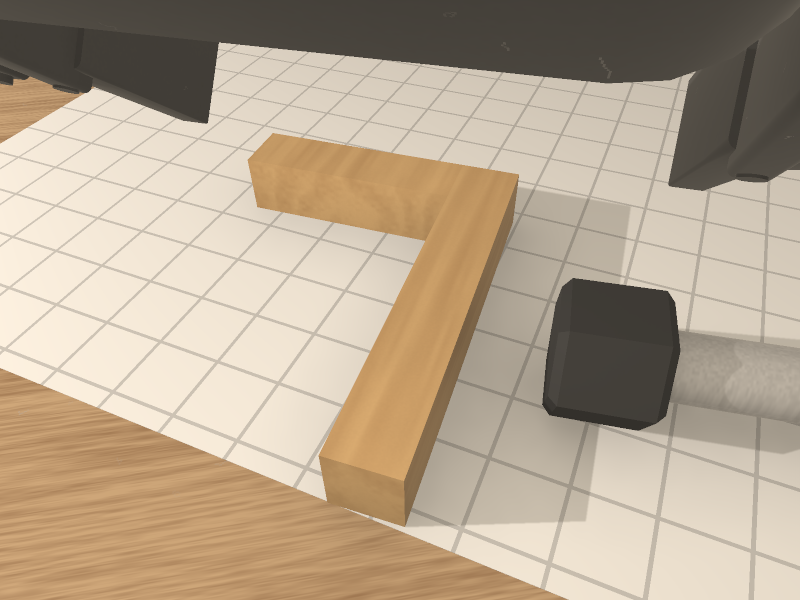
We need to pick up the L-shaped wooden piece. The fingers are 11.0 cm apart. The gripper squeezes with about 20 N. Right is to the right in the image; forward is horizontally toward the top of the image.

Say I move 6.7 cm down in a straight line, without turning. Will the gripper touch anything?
No
